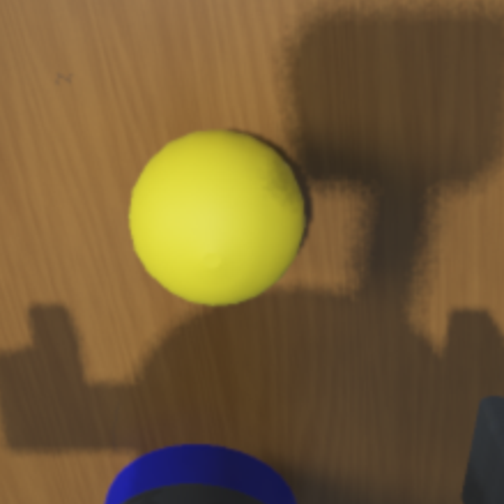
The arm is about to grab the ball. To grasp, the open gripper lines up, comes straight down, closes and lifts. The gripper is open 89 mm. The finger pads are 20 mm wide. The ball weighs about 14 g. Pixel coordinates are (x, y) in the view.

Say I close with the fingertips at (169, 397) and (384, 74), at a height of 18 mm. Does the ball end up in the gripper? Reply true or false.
true
